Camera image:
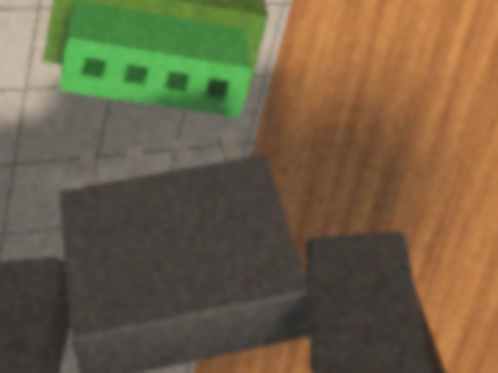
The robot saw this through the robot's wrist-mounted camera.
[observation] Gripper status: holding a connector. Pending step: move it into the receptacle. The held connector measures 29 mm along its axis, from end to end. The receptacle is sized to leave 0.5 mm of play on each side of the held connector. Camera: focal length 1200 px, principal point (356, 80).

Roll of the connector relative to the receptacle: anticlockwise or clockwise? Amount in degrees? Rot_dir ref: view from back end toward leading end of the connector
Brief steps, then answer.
Across its leading end, its midline runs from (80, 162) to (233, 135)
Matched to the receptacle, that would run from (80, 143) to (231, 154)
So it's rolled about 18° anticlockwise
Answer: Anticlockwise, 18°
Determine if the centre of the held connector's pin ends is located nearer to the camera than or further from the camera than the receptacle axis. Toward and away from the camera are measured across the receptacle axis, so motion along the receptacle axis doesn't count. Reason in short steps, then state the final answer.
Leading end at (157, 149), receptacle at (156, 79)
Gap along the axis ≈ 17.8 mm
Pushed straight in, it lands at (157, 70)
Its miss has a component of 9.3 px nearer to the camera
Scale that way ≈ 7.09 px/mm
Offset = 9.3 / 7.09 = 1.3 mm
Answer: Nearer
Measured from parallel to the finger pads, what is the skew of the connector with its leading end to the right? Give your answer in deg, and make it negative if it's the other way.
-11
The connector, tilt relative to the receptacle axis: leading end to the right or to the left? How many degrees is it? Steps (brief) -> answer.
Leading end at (157, 149)
20 mm back along its center line: (182, 271)
If it were straight, that would be at (158, 263)
The difference has a component of 24.4 px to the right
At about 10.55 px/mm, that's 24.4 / 10.55 = 2.3 mm
Its back end leans asin(2.3 / 20) = 7° that way, so its leading end points to the left
Answer: Left, 7°
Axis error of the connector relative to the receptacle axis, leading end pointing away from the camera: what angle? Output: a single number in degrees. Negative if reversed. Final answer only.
-3
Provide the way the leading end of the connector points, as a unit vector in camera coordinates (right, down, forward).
[-0.25, -0.54, 0.80]
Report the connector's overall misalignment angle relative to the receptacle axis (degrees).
7°
